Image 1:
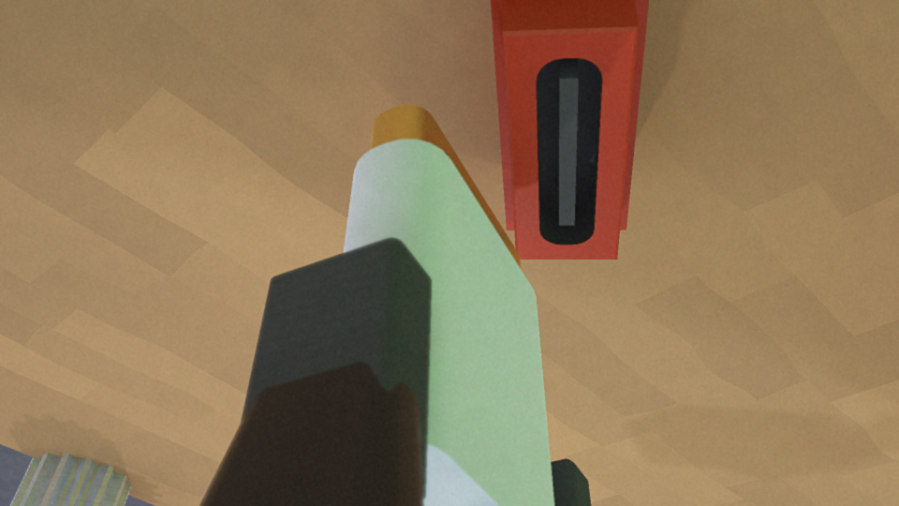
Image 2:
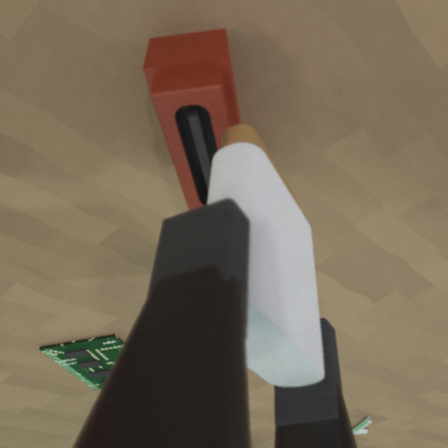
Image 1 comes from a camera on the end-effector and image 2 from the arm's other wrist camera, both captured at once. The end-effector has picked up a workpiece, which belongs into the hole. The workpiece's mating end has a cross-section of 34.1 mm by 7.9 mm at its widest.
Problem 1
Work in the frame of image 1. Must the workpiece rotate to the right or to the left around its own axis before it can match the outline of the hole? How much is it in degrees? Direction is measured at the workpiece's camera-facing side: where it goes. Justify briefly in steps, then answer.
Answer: Across its leading end, its midline runs from (426, 208) to (479, 190)
Matched to the hole, that would run from (423, 201) to (482, 197)
So it's rolled about 20° to the left
Final answer: right, 20 deg

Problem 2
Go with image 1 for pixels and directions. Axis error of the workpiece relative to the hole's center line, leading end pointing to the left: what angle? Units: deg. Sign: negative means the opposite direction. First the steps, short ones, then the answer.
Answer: Leading end at (452, 199)
30 mm back along its center line: (452, 391)
If it were straight, that would be at (428, 393)
The difference has a component of 23.3 px to the right
At about 9.12 px/mm, that's 23.3 / 9.12 = 2.6 mm
Its back end leans asin(2.6 / 30) = 5° that way, so its leading end points to the left
Final answer: 5

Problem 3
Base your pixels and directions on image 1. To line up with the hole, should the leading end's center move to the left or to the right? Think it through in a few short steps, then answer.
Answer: Leading end at (452, 199), hole at (567, 162)
Gap along the axis ≈ 7.8 mm
Pushed straight in, it lands at (457, 160)
Its miss has a component of 110.0 px to the left
Scale that way ≈ 7.13 px/mm
Offset = 110.0 / 7.13 = 15.4 mm
Final answer: right

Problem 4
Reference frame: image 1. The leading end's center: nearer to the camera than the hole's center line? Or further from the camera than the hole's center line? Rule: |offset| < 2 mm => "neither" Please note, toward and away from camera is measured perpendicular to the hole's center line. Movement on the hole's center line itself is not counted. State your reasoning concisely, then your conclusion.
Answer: Image 1: leading end at (452, 199), hole at (567, 162)
Image 2: leading end at (265, 175), hole at (204, 161)
Let g be the gap along the axis, d the offset away from image 1's camera, and s the offset to the right in image 1
s ≈ -15.4 mm
In image 1 it looks 4.5 mm out along the axis: 0.67 g + 0.74 d + 0.08 s = 4.5
In image 2 it looks 3.1 mm out along the axis: 0.65 g - 0.75 d + 0.1 s = 3.1
Solving: g = 7.9 mm, d = 0.6 mm
Final answer: neither

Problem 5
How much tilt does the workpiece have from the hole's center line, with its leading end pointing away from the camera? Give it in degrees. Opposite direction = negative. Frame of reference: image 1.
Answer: 1
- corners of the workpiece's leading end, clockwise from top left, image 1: (363, 118), (420, 95), (527, 265), (478, 280)
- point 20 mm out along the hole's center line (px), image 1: (569, 272)
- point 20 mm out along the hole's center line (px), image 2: (203, 219)
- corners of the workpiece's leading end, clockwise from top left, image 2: (217, 131), (248, 119), (305, 212), (279, 220)
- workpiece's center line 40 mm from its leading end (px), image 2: (266, 326)
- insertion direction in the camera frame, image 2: [-0.08, -0.72, 0.68]
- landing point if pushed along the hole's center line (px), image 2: (263, 155)
